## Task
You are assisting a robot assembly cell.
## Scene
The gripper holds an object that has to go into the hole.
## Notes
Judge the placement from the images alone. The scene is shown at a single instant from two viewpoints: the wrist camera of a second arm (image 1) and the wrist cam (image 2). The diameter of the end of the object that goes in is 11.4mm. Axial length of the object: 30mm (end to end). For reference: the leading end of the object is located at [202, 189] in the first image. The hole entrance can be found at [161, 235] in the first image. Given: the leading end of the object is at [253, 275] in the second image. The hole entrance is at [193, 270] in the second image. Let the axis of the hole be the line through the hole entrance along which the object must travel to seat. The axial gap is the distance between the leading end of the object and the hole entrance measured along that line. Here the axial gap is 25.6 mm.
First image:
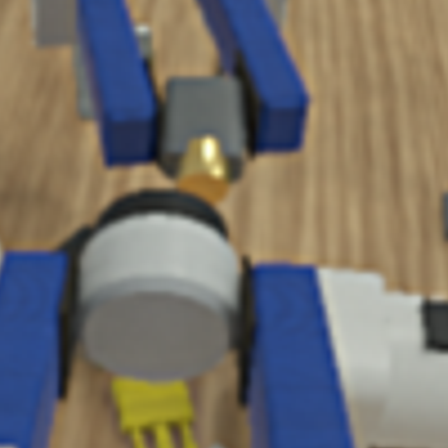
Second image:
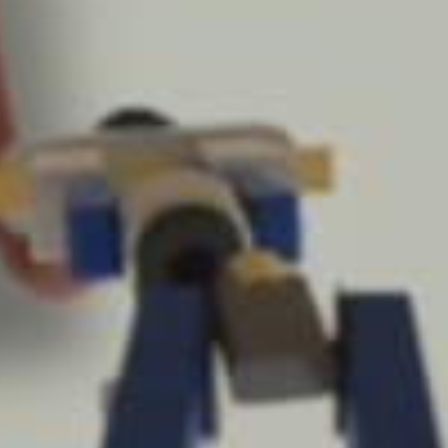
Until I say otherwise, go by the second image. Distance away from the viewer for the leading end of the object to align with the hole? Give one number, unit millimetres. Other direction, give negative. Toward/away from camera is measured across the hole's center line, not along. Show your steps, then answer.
The second image: tip at [253, 275], hole at [193, 270]
The first image: tip at [202, 189], hole at [161, 235]
Let g be the gap along the axis, d the offset away from the second image's camera, and s the offset to the right in the second image
s ≈ 10.9 mm
In the second image it looks 3.7 mm out along the axis: 0.48 g + 0.87 d - 0.05 s = 3.7
In the first image it looks 9.9 mm out along the axis: 0.71 g + 0.68 d - 0.18 s = 9.9
Solving: g = 25.5 mm, d = -9.2 mm
So: 9.2
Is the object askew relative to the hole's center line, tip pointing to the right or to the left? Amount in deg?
2° right
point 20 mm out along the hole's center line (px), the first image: [164, 163]
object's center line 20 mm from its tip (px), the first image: [203, 122]
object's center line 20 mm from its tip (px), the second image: [273, 342]
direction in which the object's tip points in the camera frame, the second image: [-0.15, -0.53, 0.83]
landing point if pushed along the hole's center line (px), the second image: [231, 216]
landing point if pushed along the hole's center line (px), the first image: [202, 281]
